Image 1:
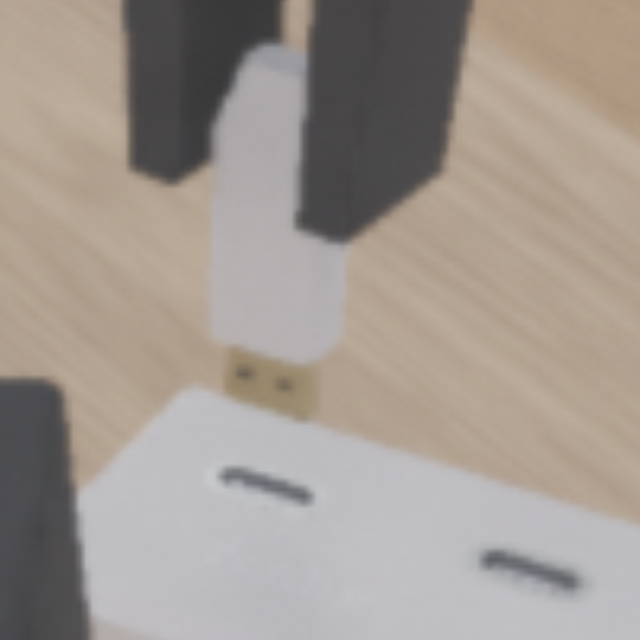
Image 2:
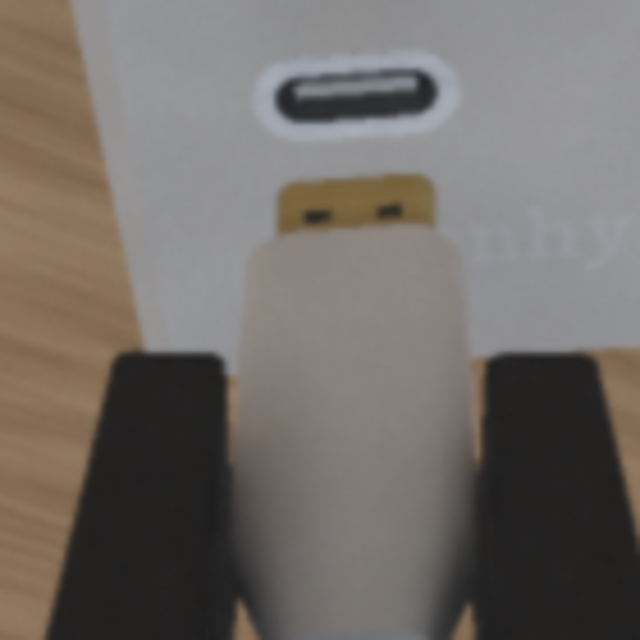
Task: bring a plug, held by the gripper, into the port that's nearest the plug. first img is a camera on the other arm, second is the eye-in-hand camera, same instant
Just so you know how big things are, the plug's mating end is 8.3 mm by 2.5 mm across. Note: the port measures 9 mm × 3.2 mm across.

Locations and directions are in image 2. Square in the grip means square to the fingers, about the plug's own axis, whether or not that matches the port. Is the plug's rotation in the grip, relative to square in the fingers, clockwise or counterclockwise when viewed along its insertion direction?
Counterclockwise

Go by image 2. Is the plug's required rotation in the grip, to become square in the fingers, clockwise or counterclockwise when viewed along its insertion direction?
Clockwise

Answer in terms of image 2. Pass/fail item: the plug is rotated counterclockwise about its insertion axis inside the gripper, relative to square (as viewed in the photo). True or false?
True
